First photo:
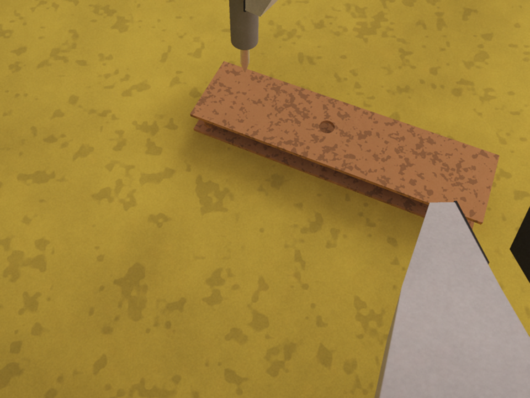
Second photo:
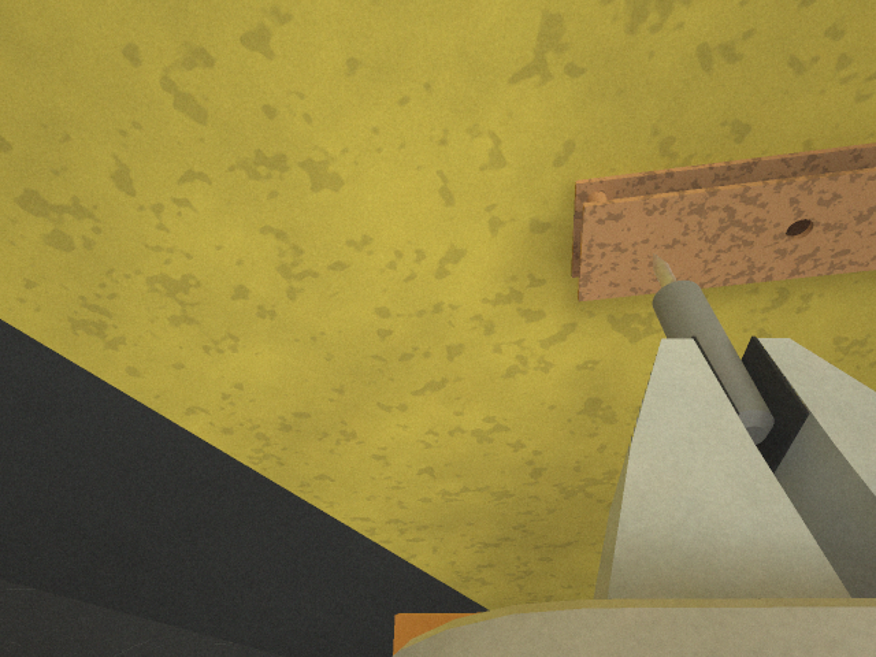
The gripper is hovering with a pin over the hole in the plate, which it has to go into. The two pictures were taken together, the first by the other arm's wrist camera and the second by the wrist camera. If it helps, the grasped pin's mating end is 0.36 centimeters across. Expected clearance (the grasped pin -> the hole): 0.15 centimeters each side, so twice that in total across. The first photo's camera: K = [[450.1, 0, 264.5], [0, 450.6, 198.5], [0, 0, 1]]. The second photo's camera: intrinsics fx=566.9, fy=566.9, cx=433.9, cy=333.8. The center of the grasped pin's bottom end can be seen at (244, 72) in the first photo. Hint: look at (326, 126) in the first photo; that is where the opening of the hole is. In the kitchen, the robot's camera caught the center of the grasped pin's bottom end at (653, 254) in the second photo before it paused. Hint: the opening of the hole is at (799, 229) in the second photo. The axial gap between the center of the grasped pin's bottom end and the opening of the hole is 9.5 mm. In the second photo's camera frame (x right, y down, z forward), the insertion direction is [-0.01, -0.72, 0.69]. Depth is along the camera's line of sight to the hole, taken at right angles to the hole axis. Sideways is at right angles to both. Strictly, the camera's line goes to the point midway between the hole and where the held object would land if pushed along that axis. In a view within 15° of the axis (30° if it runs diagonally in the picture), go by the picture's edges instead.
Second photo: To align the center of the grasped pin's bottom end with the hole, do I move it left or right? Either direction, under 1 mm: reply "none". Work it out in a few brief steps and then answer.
Tip at (653, 254), hole at (799, 229)
Gap along the axis ≈ 9.5 mm
Pushed straight in, it lands at (643, 231)
Its miss has a component of 134.4 px left
Scale that way ≈ 4.38 px/mm
Offset = 134.4 / 4.38 = 30.7 mm
Final answer: Right

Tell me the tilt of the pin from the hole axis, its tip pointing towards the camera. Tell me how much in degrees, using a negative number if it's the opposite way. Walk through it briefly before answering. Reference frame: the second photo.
If it were straight, the pin would be seen about 43° from end-on
It's seen about 41° from end-on
Its rear end leans 43 - 41 = 2° closer to the camera, so its tip points farther from the camera
Final answer: -2
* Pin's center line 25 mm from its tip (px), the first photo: (244, 23)
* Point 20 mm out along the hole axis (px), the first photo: (333, 95)
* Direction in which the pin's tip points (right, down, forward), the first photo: [-0.03, 0.48, 0.88]
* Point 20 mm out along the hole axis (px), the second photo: (838, 280)
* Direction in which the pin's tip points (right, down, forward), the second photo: [-0.02, -0.69, 0.72]
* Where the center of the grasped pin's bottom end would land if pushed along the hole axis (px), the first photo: (245, 87)
